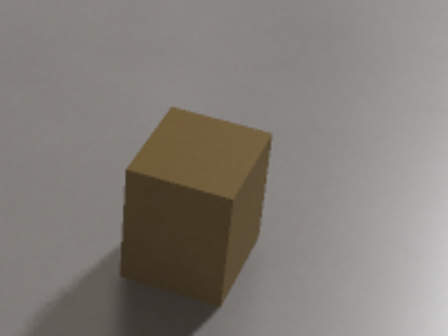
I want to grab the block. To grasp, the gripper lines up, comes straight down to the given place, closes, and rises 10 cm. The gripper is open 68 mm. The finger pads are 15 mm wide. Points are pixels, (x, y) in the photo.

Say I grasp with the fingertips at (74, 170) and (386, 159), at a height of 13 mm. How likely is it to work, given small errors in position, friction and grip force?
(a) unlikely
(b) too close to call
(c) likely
b
